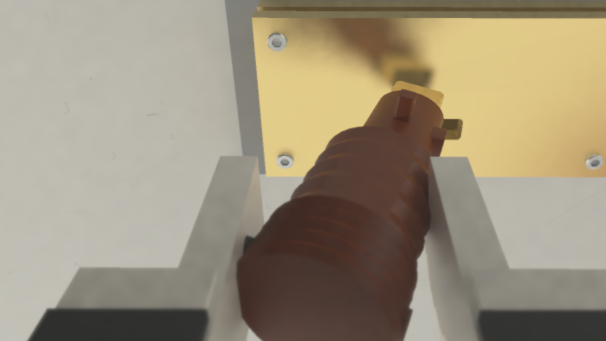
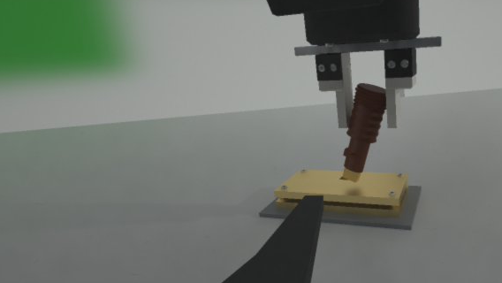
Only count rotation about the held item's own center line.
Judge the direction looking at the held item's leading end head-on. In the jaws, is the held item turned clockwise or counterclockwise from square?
Counterclockwise
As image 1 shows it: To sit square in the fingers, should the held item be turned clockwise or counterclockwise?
Counterclockwise
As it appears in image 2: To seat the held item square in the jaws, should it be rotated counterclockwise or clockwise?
Counterclockwise
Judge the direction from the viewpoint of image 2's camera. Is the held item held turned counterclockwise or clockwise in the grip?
Clockwise
